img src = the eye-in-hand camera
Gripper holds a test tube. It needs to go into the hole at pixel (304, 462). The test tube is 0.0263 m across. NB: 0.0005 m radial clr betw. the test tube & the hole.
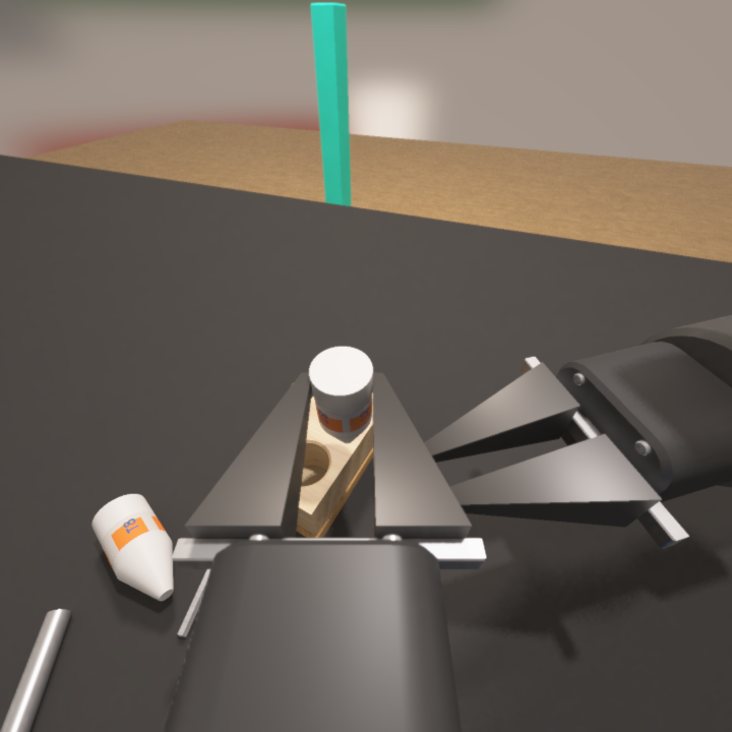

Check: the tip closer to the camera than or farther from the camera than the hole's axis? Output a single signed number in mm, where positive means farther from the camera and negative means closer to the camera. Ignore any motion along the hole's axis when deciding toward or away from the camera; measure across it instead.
+1
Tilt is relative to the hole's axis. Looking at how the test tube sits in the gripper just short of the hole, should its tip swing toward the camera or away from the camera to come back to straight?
Its tip should swing 6° toward the camera.
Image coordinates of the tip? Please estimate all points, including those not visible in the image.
(347, 438)
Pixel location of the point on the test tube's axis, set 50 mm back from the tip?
(342, 381)
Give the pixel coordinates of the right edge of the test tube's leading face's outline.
(353, 437)
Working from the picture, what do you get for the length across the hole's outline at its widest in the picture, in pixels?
50 px
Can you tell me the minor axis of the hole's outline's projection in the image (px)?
42 px
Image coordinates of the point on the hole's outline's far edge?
(303, 442)
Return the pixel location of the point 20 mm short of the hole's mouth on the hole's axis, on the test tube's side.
(300, 442)
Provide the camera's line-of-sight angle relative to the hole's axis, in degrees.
32°
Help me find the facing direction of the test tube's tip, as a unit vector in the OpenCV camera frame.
[0.00, 0.65, 0.76]
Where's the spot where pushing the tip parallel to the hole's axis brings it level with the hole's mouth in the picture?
(348, 453)
